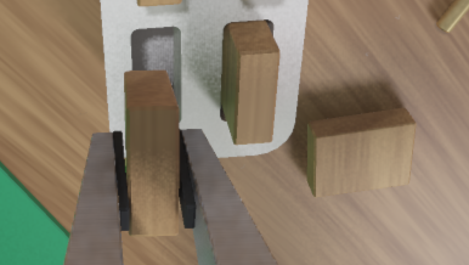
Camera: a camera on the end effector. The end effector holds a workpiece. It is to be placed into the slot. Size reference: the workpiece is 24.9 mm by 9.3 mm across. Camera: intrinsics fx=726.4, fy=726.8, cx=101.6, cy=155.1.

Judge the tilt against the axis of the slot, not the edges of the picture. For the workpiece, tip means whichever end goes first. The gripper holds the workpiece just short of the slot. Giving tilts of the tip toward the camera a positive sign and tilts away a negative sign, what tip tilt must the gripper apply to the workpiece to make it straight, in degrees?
+18°
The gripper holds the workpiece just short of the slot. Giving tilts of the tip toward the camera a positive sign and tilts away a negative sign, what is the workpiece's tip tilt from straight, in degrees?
-18°
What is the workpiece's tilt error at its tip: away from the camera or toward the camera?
The tip is off by 18° away from the camera.
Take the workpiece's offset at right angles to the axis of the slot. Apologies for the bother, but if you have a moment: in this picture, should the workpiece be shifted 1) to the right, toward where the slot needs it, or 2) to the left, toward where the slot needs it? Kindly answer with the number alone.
1
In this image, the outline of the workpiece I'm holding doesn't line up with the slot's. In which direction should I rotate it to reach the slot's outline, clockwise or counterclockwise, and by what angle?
Counterclockwise, 2°.
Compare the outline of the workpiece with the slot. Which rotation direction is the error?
Clockwise
